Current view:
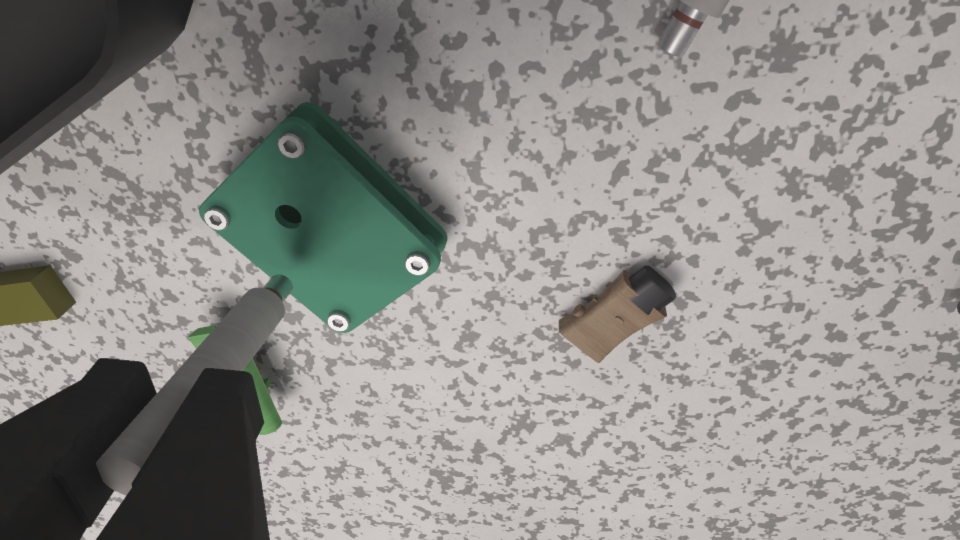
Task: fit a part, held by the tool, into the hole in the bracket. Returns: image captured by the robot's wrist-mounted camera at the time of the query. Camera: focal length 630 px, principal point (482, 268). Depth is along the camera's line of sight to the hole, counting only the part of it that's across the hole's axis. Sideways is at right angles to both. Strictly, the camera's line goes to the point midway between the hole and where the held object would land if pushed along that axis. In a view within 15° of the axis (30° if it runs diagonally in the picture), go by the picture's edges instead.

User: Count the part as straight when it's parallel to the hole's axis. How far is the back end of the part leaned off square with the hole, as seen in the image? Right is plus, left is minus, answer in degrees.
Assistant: -4°
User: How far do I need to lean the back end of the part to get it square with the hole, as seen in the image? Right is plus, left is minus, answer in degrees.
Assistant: 4°
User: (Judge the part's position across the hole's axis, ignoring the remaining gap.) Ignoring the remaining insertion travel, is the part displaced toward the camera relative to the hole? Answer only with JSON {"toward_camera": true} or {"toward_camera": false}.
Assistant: {"toward_camera": false}
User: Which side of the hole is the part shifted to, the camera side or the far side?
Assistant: The far side, 13.9 mm.
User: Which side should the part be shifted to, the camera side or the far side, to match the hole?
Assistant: The camera side, 13.9 mm.
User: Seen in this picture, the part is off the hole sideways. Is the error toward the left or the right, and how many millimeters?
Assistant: Toward the right, 8.8 mm
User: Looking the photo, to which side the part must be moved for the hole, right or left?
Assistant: Left
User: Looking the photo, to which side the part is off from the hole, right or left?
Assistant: Right
